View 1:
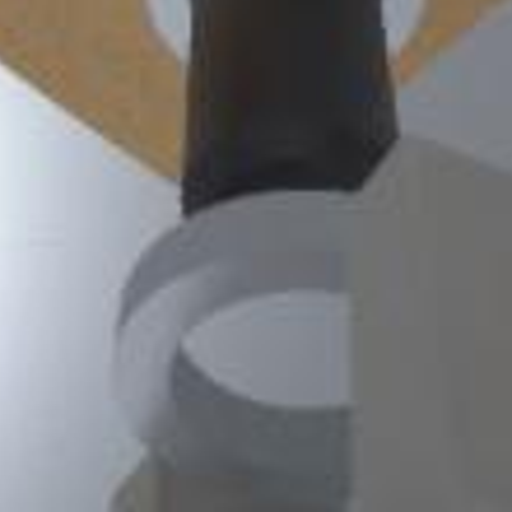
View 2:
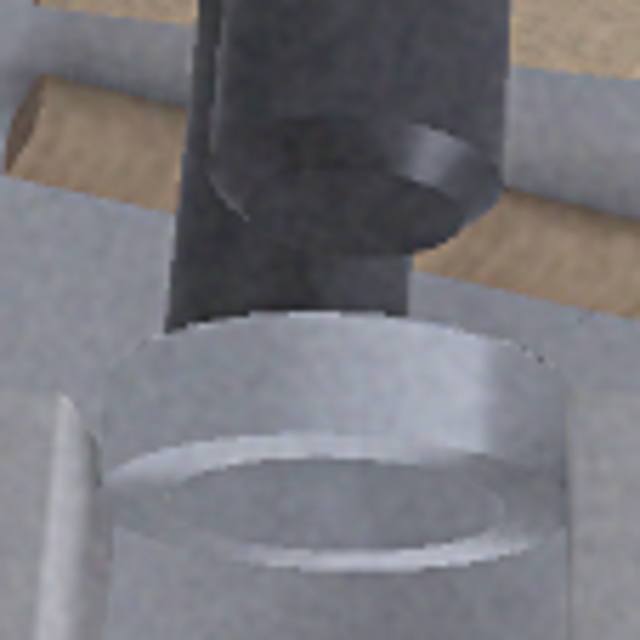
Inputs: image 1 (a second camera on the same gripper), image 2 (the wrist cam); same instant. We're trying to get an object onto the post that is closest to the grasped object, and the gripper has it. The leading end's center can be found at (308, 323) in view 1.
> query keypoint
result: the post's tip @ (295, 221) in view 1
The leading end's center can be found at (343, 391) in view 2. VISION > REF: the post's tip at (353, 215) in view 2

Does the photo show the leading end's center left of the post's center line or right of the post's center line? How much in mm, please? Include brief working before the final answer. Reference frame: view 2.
Leading end at (343, 391), post at (353, 215)
Gap along the axis ≈ 9.0 mm
Pushed straight on, it lands at (356, 208)
Its miss has a component of 2.6 px right
Scale that way ≈ 21.65 px/mm
Offset = 2.6 / 21.65 = 0.1 mm
Final answer: right, 0.1 mm

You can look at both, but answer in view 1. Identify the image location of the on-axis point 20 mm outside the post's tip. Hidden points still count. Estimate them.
(304, 452)

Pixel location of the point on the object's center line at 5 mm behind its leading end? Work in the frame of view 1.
(308, 381)

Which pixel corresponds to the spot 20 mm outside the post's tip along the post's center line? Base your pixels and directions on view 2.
(322, 636)

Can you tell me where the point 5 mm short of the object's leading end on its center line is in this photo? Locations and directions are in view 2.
(337, 499)

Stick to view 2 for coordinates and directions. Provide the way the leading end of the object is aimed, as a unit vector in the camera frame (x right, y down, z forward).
[0.00, -0.91, 0.43]

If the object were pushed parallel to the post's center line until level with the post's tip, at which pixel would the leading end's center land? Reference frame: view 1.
(303, 227)
